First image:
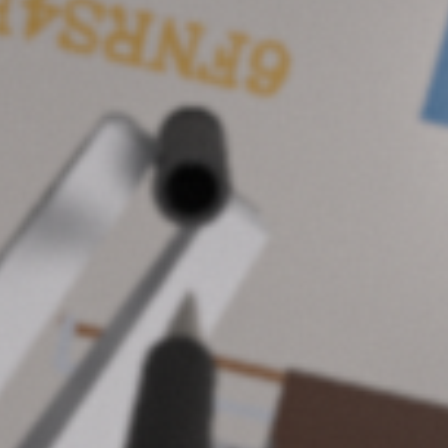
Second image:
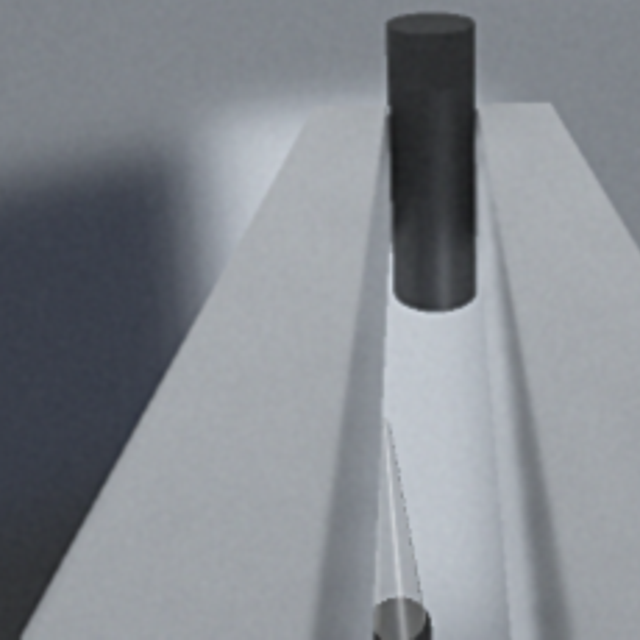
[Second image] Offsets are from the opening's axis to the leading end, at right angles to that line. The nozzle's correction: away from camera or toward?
Away from the camera.
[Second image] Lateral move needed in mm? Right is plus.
5.6 mm
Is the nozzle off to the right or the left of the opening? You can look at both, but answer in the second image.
It's off to the left.
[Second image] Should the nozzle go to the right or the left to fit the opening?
It should go to the right.
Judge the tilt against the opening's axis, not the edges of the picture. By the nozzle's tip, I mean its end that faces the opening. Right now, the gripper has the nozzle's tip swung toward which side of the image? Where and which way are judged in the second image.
Left
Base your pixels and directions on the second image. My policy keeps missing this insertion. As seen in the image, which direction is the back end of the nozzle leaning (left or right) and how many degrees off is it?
Right, 2.0 degrees
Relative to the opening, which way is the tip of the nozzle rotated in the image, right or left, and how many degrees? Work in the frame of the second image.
Left, 2.0 degrees
